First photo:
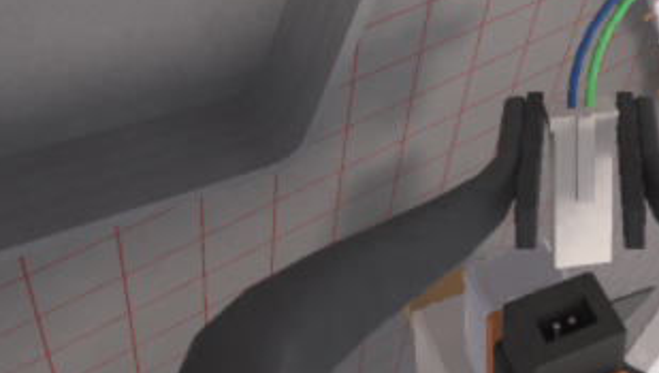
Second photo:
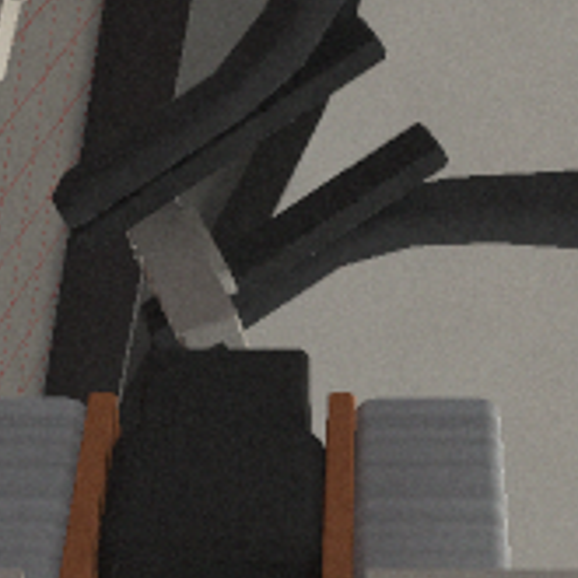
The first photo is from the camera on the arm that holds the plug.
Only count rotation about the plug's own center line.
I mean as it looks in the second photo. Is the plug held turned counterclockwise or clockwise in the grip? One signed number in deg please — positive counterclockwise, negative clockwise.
-12
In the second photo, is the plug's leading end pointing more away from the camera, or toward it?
Toward
